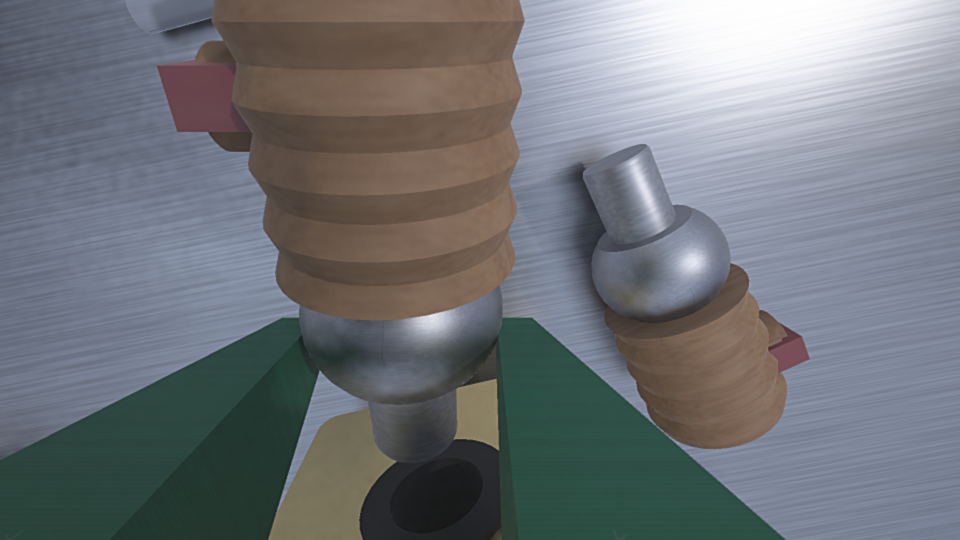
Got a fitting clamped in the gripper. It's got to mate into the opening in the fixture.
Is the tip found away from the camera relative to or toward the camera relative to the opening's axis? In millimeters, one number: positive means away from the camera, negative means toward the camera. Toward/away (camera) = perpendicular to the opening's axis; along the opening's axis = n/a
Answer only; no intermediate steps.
5.0
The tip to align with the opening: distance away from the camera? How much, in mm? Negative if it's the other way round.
-5.0
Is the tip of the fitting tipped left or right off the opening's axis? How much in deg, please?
9 deg left
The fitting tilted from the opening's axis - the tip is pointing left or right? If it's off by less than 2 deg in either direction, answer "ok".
Left
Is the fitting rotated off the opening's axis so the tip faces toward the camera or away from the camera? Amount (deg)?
16 deg away
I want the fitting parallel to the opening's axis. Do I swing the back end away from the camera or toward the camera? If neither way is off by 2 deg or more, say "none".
Away
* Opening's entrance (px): [436, 492]
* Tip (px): [416, 429]
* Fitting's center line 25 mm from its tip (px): [407, 336]
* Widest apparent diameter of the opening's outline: 99 px
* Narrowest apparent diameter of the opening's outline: 66 px
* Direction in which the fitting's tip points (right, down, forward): [0.00, 0.88, 0.48]
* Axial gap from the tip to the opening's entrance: 12.7 mm
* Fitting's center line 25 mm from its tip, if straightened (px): [381, 325]
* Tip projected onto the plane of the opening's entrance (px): [431, 477]
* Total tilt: 18 deg
